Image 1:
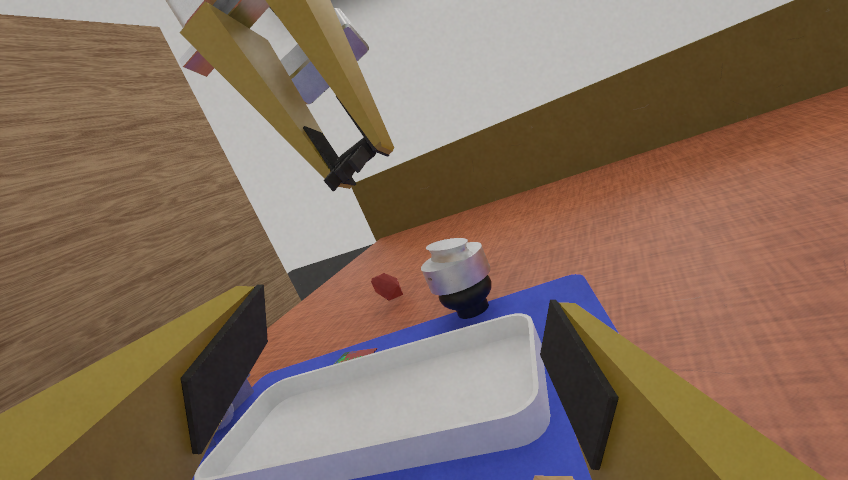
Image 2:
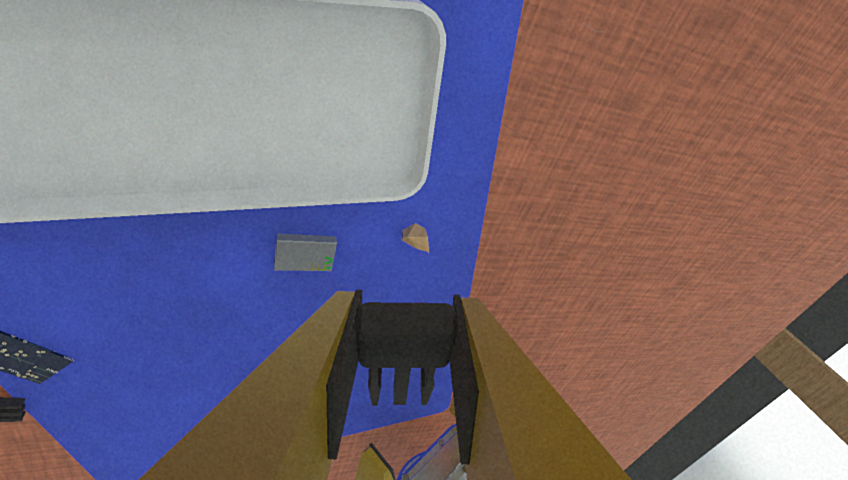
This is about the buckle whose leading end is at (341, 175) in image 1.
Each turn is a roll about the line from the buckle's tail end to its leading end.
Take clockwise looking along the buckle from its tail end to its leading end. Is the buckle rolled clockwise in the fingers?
no
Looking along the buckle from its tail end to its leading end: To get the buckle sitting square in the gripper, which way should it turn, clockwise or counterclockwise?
clockwise
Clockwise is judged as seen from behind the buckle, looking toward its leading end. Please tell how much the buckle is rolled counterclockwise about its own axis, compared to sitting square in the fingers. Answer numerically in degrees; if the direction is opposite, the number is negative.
4
